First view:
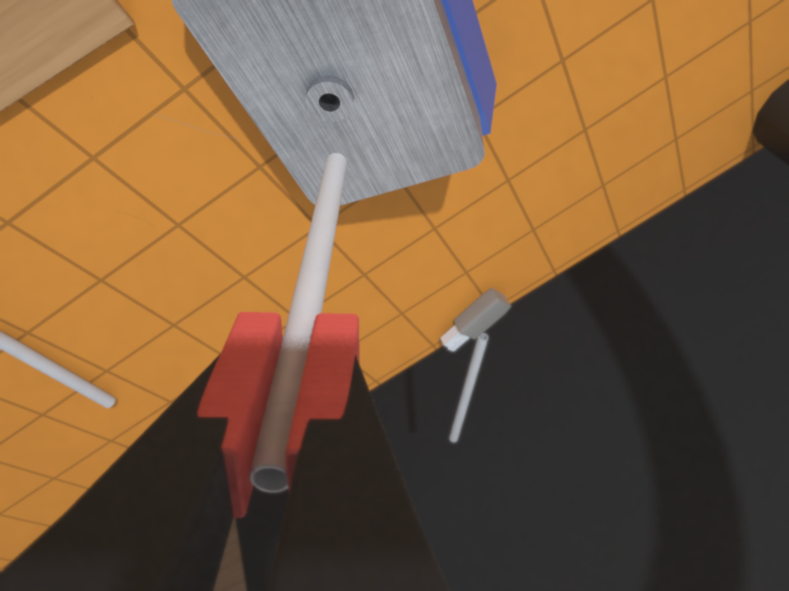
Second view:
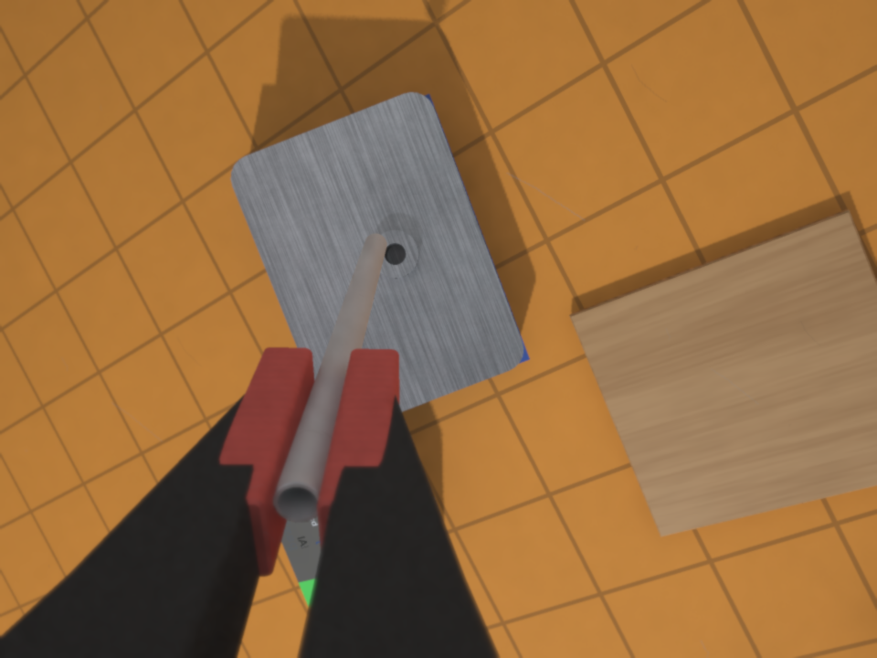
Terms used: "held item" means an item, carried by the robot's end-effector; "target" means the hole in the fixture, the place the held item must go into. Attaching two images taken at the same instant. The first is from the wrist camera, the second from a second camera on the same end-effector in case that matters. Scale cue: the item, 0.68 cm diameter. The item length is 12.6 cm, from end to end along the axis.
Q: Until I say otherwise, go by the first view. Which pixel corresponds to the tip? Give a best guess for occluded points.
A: [336, 162]
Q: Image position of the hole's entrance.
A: [329, 102]
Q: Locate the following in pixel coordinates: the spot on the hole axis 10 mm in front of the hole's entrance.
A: [327, 120]
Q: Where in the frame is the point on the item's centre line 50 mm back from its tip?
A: [320, 238]
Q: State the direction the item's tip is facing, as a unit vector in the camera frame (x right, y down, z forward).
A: [0.00, -0.57, 0.82]
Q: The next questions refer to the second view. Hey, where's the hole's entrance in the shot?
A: [395, 254]
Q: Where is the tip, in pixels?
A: [375, 244]
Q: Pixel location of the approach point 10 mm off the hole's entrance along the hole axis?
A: [393, 252]
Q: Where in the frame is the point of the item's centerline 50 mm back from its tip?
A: [358, 302]
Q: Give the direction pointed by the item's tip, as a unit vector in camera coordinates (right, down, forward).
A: [-0.01, -0.39, 0.92]
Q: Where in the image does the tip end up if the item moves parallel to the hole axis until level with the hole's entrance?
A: [383, 248]
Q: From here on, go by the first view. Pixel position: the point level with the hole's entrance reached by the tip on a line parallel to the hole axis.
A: [341, 106]
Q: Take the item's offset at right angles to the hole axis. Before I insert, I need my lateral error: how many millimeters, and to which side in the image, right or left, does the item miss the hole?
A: 4.2 mm, right
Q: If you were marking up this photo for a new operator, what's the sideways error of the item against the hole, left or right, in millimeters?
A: Right, 4.2 mm
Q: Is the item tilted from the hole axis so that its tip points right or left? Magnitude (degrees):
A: Right, 3°
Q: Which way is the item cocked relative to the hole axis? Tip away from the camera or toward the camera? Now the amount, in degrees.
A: Away, 19°
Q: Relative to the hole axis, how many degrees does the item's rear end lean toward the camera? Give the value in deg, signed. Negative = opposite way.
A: 19
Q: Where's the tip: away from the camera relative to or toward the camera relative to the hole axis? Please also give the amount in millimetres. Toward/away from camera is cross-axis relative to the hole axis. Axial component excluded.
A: Away, 1.2 mm
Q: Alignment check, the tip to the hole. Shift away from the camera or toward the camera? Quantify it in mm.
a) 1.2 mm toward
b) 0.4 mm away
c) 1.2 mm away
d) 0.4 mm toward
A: a
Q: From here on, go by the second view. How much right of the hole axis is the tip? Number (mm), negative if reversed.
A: -3.9
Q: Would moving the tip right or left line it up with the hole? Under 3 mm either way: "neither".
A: Right
